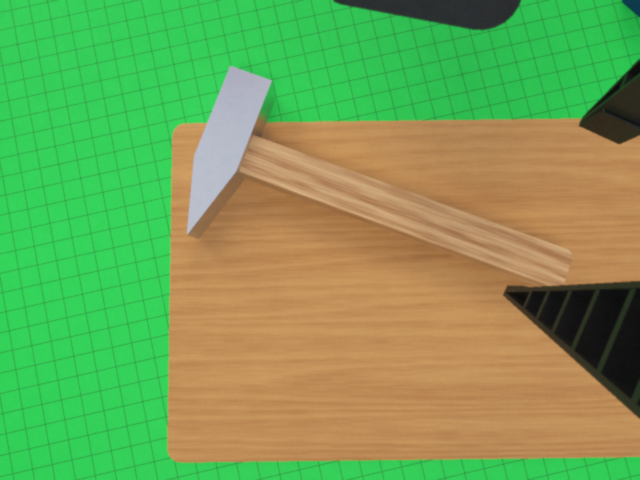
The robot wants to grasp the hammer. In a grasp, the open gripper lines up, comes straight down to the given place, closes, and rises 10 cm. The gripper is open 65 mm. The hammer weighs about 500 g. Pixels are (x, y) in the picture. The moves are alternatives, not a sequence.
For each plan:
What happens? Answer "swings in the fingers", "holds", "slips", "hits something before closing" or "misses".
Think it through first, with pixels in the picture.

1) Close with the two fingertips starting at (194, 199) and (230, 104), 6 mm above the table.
Way in: a finger hits the hammer at (190, 195).
Answer: hits something before closing

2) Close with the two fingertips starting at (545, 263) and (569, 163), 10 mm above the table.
Way in: a finger hits the hammer at (539, 261).
Answer: hits something before closing
